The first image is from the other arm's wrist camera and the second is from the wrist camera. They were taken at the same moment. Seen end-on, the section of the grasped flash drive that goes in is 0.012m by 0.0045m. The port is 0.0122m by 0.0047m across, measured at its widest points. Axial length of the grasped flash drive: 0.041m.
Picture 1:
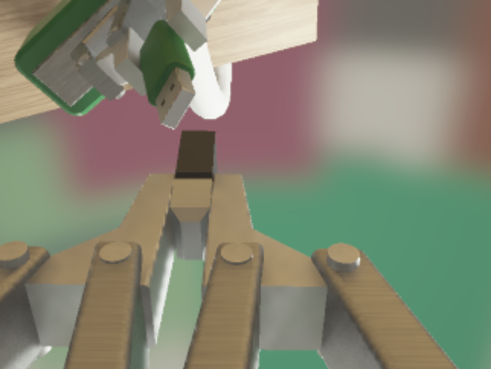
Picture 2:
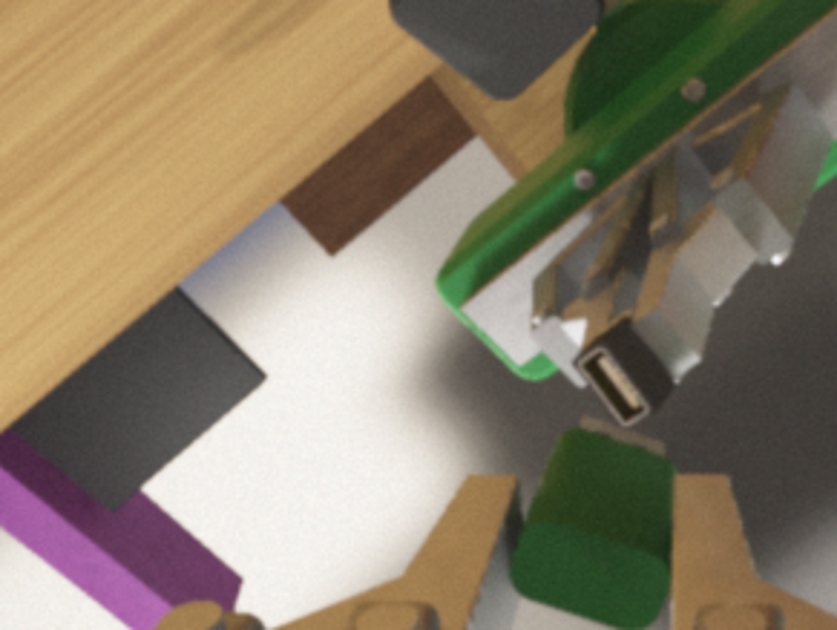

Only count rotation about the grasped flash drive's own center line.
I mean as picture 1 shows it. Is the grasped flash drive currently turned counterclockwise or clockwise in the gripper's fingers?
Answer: Counterclockwise
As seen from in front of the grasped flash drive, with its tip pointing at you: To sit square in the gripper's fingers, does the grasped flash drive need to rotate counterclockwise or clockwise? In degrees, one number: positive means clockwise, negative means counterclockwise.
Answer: 20
